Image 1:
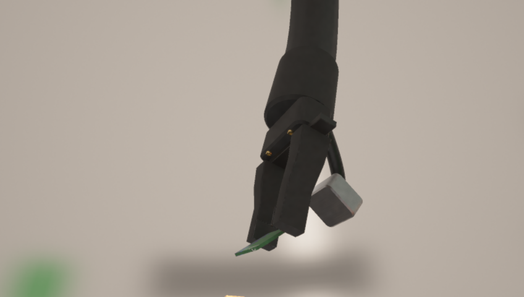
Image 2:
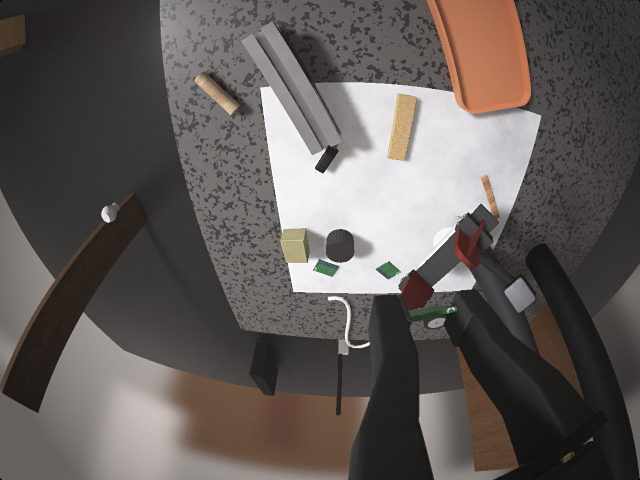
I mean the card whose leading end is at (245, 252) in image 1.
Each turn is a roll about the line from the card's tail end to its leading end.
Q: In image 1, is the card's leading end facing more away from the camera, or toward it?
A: toward

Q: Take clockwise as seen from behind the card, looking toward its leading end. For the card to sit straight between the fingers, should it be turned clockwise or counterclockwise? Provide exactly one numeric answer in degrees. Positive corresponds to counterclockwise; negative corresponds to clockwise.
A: -7
